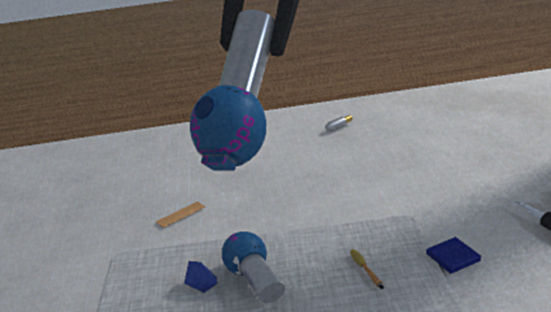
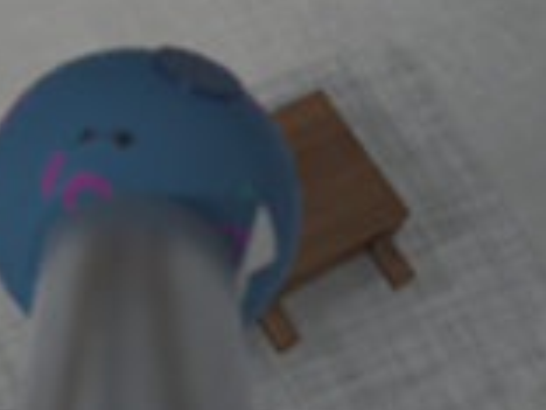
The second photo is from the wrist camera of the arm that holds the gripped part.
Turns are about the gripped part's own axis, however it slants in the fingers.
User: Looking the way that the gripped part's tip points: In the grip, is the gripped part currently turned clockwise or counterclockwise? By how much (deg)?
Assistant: clockwise, 21.1°
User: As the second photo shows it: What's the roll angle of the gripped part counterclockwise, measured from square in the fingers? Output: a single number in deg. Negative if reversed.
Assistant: -21.1
